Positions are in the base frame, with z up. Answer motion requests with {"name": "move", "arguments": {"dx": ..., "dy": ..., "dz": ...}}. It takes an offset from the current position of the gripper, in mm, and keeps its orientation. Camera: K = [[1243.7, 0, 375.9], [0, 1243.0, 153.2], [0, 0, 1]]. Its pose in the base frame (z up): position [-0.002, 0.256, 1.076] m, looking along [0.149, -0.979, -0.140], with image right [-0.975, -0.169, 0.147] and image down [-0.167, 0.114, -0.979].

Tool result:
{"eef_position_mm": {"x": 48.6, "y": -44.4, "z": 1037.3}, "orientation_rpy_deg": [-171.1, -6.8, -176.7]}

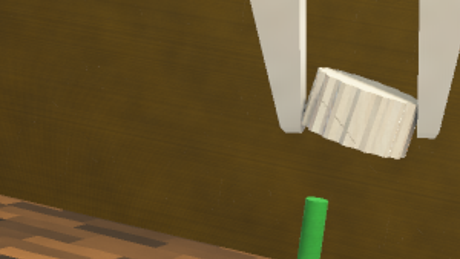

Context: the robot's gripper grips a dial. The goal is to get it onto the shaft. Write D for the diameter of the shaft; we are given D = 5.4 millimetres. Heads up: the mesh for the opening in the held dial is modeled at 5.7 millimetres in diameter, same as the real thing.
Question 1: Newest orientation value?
[-171.1, -6.8, -176.7]

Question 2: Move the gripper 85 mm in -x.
{"name": "move", "arguments": {"dx": -85.0, "dy": 0.0, "dz": 0.0}}
